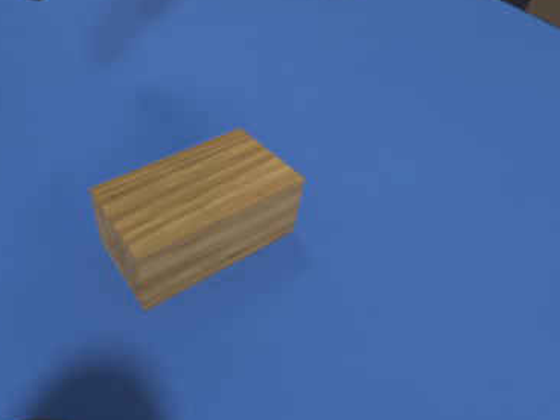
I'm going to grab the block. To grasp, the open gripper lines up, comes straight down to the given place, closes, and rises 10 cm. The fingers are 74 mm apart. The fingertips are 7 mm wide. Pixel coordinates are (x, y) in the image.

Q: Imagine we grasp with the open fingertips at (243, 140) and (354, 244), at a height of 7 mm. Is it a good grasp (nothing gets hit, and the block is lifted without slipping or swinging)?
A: No.
